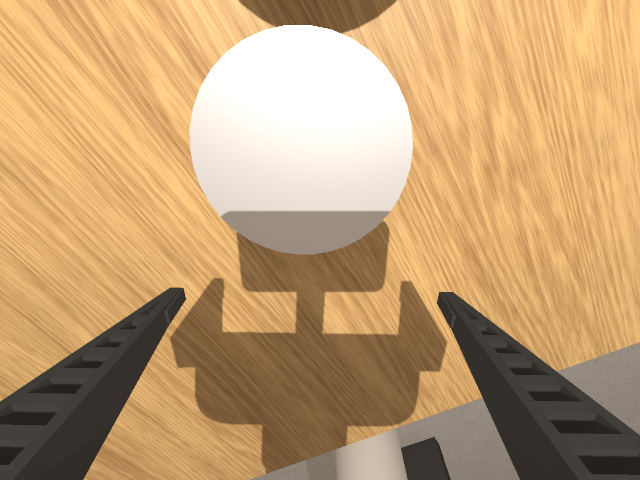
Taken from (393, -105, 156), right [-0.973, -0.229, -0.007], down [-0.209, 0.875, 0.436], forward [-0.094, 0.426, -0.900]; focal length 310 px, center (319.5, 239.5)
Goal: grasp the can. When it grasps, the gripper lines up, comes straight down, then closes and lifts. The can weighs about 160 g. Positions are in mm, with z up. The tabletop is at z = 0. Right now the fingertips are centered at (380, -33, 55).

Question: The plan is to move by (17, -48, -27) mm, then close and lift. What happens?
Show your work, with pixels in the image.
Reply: Open fingertips: (174, 150) and (423, 154)
Their height above the table: 29 mm
Way in: clear.
The fingers overlap it by 6 mm from their tips.
Width at the pads: 84 mm
Once gripped, the pads press on it head-on.
Weight: about 160 g
Center of mass: (303, 149), 1 mm horizontally from the middle of where it's gripped
The pads can hold that.
Answer: It's held firmly, and lifts cleanly.
